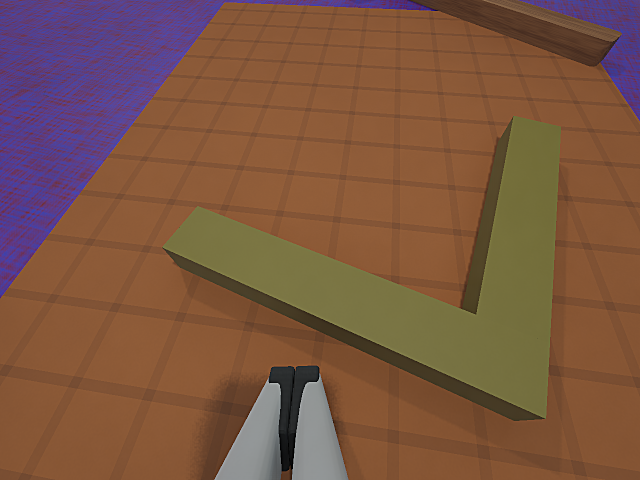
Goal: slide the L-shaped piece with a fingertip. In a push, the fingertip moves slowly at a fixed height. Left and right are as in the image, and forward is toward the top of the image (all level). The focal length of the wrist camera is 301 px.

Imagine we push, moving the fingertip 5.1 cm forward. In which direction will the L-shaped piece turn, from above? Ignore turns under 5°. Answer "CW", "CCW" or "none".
CW

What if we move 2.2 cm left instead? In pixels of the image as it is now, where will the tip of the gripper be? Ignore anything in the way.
(233, 382)

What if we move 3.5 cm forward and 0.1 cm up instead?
(299, 288)

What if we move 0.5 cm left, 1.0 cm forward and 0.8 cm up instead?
(281, 348)

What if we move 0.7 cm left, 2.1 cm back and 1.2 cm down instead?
(276, 454)
